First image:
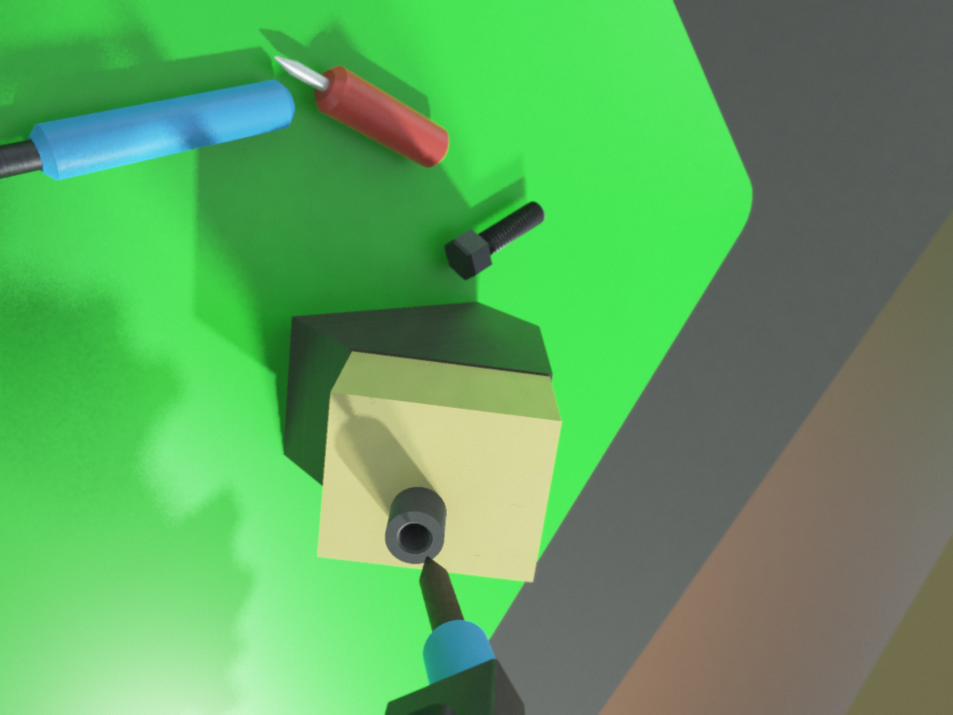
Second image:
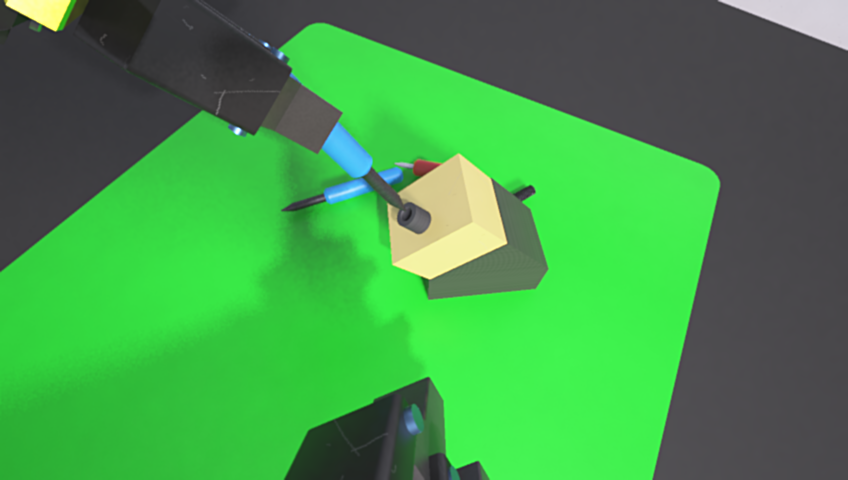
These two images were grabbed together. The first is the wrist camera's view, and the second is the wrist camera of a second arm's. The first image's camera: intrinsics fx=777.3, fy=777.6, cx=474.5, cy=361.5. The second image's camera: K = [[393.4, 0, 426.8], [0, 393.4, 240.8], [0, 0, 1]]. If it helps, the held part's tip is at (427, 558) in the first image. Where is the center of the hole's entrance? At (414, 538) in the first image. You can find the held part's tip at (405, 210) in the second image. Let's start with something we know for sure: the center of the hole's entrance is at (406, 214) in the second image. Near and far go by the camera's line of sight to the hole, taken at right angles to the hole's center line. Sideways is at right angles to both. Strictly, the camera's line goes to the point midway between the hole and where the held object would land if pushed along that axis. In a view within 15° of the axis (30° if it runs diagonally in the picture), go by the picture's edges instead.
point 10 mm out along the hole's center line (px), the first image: (410, 565)
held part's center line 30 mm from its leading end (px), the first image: (453, 642)
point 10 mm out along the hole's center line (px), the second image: (390, 205)
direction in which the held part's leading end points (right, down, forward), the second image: [0.50, 0.48, 0.72]
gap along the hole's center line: 4.1 mm
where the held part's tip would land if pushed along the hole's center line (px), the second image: (411, 214)
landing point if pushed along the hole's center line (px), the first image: (428, 547)
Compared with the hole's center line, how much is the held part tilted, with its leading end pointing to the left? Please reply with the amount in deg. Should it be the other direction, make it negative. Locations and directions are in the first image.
11
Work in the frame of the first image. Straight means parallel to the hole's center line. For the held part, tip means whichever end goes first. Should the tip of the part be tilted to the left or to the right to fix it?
The tip should be tilted to the right.
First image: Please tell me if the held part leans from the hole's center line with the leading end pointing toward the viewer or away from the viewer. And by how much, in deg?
away, 7 degrees
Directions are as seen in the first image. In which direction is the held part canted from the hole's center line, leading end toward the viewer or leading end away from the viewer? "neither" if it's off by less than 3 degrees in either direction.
away
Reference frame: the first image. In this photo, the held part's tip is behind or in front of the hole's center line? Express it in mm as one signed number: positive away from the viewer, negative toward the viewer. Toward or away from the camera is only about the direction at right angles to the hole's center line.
1.7
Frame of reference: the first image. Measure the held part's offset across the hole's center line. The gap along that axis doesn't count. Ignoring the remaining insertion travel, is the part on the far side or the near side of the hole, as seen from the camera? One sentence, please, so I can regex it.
It is on the far side.
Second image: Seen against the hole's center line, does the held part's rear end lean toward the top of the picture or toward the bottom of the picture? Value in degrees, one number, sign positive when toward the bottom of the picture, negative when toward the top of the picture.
-13
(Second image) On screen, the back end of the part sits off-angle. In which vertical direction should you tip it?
Down
